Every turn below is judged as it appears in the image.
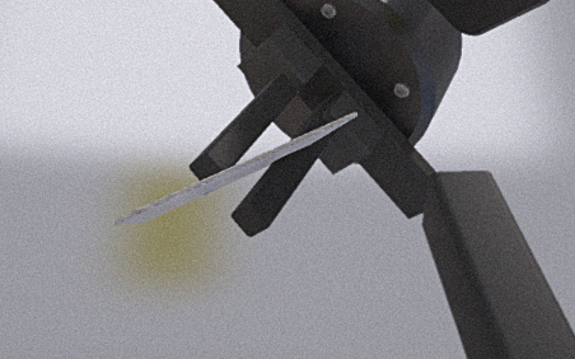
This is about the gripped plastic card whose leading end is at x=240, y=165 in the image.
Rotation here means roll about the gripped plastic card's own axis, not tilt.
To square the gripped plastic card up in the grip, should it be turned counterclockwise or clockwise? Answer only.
counterclockwise
